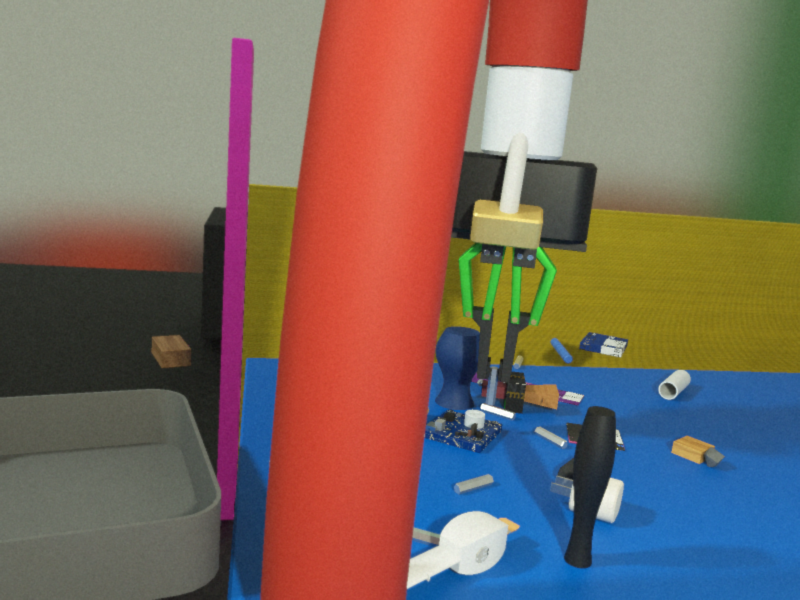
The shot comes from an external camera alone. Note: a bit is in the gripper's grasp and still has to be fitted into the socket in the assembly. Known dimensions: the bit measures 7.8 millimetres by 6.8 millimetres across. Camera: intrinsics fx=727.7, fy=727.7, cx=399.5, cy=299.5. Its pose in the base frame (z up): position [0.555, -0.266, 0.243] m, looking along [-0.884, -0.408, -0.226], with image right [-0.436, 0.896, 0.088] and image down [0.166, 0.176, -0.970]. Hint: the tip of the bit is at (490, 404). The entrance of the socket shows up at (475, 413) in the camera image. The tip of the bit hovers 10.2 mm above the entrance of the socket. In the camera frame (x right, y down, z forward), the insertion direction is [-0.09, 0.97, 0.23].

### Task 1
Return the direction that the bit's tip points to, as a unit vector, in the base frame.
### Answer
[0.00, 0.00, -1.00]
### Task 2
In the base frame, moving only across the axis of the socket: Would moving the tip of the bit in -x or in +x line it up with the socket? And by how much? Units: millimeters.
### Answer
+x, 2.4 mm
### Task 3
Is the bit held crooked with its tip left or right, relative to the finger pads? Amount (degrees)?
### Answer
0°
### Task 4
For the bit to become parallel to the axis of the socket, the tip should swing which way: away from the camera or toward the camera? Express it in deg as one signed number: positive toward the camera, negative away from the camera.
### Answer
0
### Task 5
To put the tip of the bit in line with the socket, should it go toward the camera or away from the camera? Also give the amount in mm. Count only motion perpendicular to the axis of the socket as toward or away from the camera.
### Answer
Can't tell exactly from this view: somewhere between 2.0 mm toward and 8.0 mm away. A closer look or another angle would help.
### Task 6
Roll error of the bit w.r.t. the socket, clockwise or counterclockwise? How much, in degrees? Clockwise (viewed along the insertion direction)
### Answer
Unclear from this view: probably between 9° counterclockwise and 58° counterclockwise. I'd look again from closer, or from another side.
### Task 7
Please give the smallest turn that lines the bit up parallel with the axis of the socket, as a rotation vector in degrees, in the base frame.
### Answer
[0, 0, 0]
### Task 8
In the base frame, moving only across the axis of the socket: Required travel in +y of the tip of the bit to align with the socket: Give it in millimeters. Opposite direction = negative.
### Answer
-11.1
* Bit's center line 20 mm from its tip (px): (492, 381)
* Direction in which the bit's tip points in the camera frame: [-0.09, 0.97, 0.23]
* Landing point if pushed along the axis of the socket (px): (488, 415)
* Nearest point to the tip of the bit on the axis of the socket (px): (476, 401)
